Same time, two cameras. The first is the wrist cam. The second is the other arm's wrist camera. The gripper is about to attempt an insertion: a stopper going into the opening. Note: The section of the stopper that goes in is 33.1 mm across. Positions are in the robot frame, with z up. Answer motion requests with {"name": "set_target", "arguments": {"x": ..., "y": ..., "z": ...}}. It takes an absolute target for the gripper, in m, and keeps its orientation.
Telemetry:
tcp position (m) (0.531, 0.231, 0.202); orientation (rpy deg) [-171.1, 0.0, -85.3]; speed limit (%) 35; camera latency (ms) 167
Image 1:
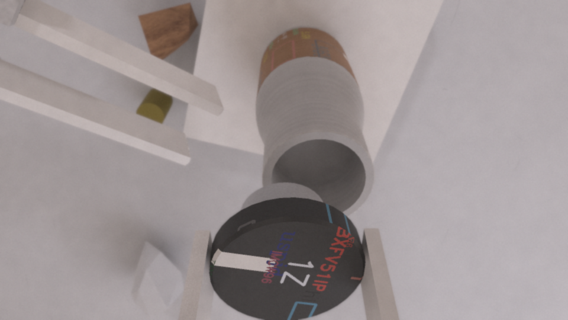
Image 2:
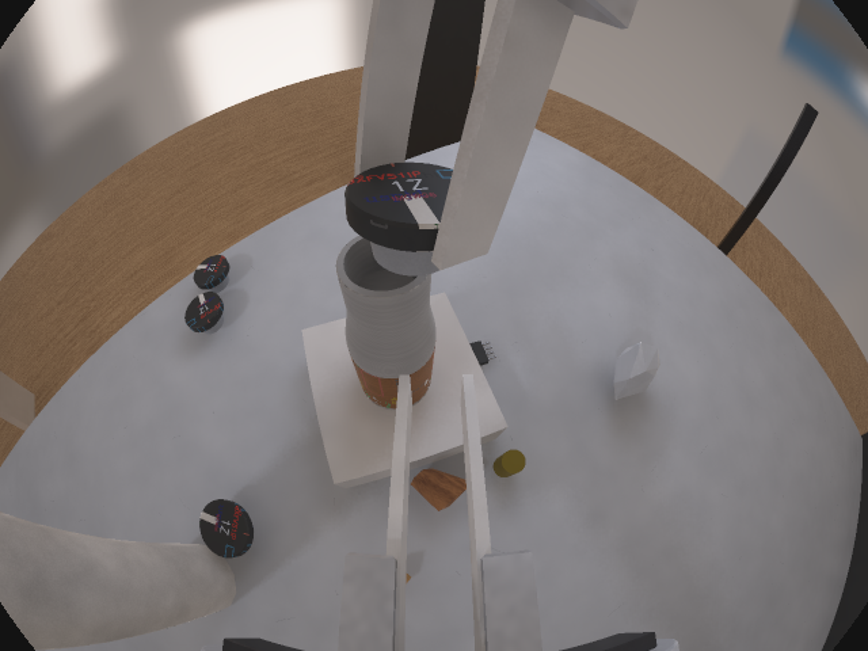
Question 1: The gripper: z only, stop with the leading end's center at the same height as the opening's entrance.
{"name": "set_target", "arguments": {"x": 0.531, "y": 0.231, "z": 0.189}}
